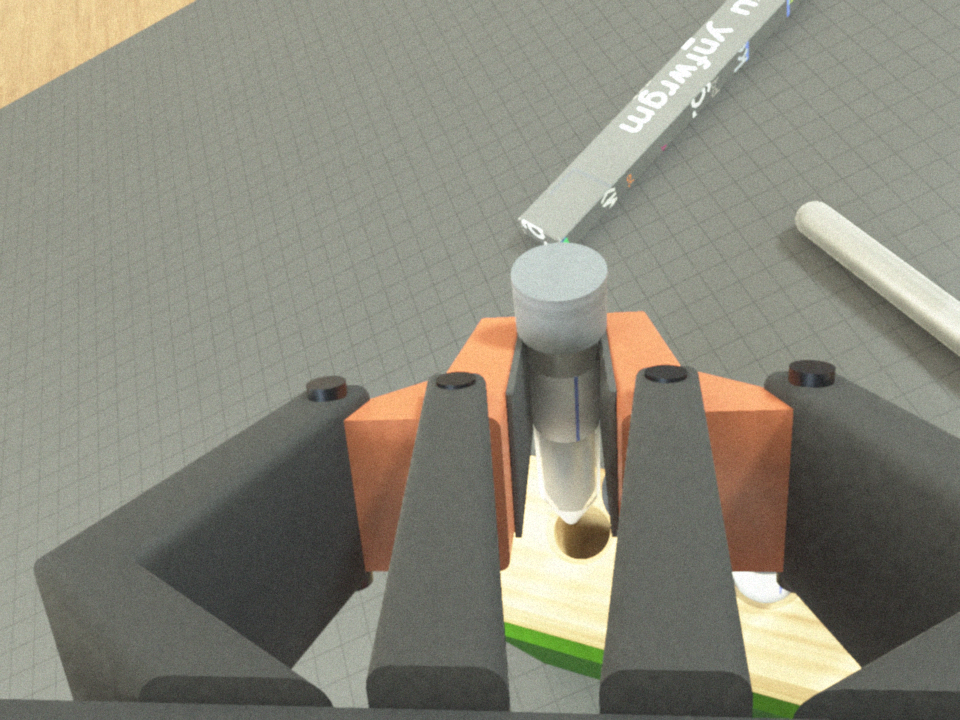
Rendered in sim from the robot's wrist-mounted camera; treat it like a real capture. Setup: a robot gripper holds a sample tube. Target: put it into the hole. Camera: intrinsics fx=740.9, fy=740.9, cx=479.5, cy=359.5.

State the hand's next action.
Swing the sample tube's rear end 11 deg left and 16 deg toward the bottom of the picture, pivoting on its bottom. Then slide it straight in.
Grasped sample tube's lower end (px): (571, 517)
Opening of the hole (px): (580, 528)
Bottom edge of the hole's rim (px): (582, 557)
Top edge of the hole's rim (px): (578, 501)
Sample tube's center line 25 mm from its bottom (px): (566, 433)
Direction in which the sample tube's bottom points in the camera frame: [0.11, 0.72, 0.69]
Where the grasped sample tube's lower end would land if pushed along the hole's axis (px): (579, 528)
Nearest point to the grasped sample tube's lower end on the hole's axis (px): (572, 517)
